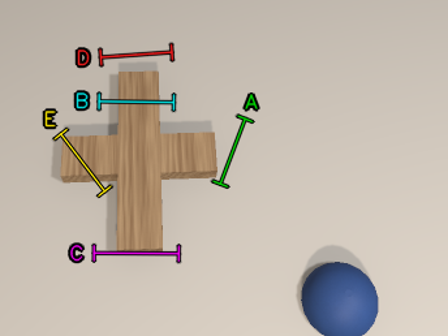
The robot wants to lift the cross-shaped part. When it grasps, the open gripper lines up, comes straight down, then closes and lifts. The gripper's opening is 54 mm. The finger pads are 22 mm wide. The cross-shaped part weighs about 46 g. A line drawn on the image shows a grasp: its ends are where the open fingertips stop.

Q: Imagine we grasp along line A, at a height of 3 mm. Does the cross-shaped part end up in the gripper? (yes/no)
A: no
